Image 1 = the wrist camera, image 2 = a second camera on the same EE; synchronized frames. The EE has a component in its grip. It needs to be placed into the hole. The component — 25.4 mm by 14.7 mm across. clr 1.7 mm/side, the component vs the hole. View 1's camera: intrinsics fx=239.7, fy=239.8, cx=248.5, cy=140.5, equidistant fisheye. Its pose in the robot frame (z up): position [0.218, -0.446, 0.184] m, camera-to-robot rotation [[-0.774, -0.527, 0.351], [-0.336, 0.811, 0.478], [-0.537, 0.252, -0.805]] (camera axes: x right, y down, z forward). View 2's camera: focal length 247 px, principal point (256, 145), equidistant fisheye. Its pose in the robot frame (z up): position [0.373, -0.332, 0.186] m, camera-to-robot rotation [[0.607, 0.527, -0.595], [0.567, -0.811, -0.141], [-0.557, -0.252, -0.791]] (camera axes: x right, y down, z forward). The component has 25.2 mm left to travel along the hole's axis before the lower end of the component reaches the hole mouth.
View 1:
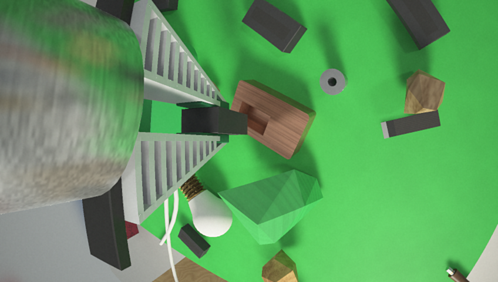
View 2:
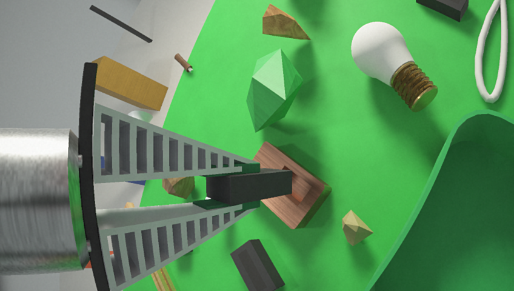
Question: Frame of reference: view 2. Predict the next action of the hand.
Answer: Tilt the component's tail end 16° up in the image and 12° toward the camera, pivoting on its tip. Roll it 29° clockwise, as seen from its tail end. Shift the component 1 mm down in the image and 3 mm away from the camera. Then slide it straight in.
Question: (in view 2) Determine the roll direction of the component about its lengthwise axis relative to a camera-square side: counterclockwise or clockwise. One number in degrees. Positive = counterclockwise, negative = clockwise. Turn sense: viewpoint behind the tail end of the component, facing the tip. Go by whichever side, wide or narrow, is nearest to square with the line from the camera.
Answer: -11
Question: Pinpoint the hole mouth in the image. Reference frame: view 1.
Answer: (252, 118)
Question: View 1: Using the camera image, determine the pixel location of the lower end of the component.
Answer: (231, 125)
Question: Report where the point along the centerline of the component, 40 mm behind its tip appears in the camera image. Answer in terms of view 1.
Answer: (205, 121)
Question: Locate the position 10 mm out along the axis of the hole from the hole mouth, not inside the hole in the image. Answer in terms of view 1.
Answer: (245, 120)
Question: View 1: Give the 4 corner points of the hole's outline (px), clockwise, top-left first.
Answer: (242, 100), (270, 116), (262, 135), (236, 119)
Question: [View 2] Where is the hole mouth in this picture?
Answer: (291, 185)
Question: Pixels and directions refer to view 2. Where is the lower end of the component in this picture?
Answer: (278, 180)
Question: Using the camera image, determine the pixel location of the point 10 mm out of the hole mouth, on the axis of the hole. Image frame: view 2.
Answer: (284, 183)
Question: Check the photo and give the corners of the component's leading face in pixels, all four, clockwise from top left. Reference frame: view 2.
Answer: (265, 168), (292, 171), (291, 192), (265, 188)
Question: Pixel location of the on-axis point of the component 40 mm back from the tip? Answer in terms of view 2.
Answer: (228, 186)
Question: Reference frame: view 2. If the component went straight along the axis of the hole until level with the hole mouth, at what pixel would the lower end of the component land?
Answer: (294, 184)
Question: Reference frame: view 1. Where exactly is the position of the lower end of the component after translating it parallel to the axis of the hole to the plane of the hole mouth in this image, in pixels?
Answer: (249, 119)
